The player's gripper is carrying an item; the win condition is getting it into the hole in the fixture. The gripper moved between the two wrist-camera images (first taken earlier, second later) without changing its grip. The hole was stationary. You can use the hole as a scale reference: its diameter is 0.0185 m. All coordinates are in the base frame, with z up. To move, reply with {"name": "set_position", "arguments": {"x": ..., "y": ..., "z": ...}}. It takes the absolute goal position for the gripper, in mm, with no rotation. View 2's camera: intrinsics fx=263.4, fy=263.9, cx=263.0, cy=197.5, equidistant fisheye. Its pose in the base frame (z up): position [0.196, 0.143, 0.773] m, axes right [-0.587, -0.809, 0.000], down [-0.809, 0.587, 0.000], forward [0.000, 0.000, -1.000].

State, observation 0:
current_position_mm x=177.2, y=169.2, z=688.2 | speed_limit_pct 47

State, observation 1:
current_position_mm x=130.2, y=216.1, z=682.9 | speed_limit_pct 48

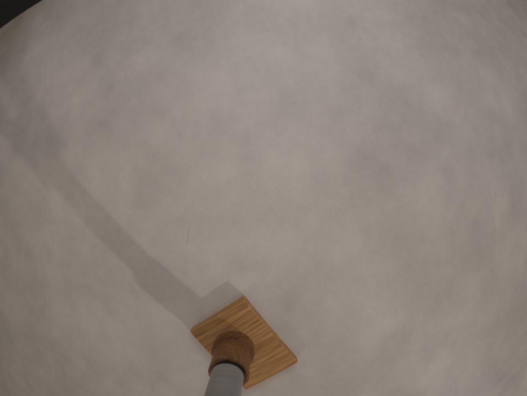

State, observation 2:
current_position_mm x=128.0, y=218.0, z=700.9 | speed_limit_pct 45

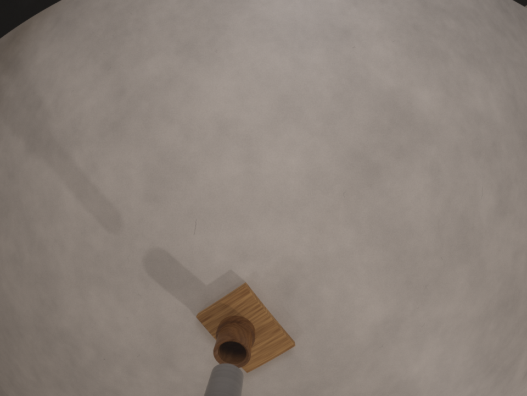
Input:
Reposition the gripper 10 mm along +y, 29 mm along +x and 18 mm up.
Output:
{"name": "set_position", "arguments": {"x": 157.0, "y": 228.0, "z": 718.9}}
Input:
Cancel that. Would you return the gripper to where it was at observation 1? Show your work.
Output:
Now at x=128.0, y=218.0, z=700.9
Move by x=2.2, y=-1.9, z=-18.0
x: 128.0 + 2.2 = 130.2
y: 218.0 - 1.9 = 216.1
z: 700.9 - 18.0 = 682.9
Answer: {"name": "set_position", "arguments": {"x": 130.2, "y": 216.1, "z": 682.9}}
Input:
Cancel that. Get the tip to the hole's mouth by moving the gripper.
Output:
{"name": "set_position", "arguments": {"x": 128.0, "y": 217.9, "z": 679.7}}
